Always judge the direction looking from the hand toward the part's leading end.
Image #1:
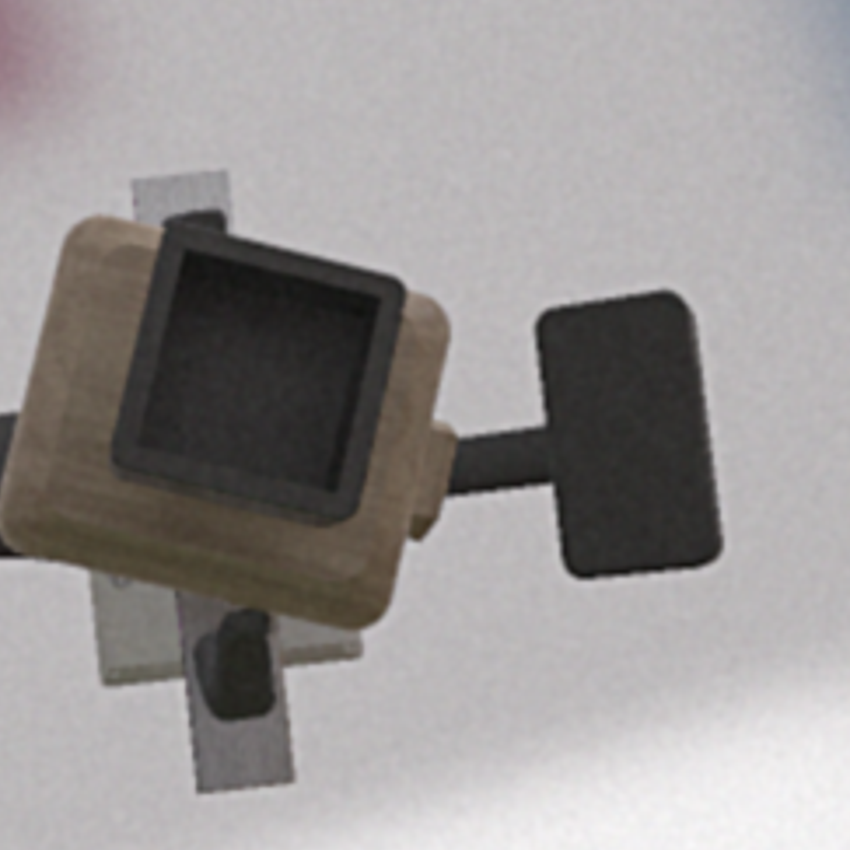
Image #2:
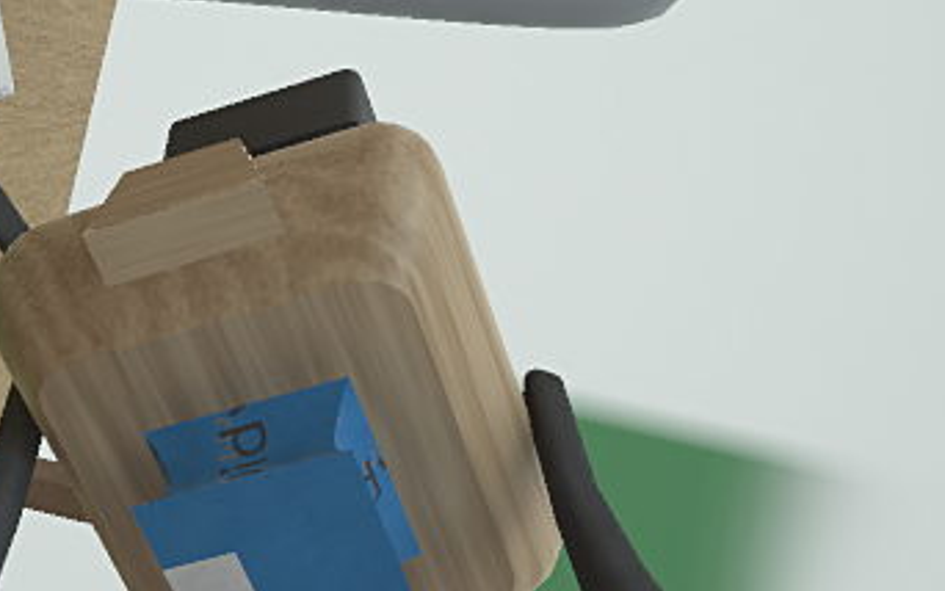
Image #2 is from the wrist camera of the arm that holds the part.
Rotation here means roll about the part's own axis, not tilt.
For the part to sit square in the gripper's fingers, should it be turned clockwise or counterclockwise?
Clockwise
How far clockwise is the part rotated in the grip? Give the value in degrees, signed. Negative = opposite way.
-19
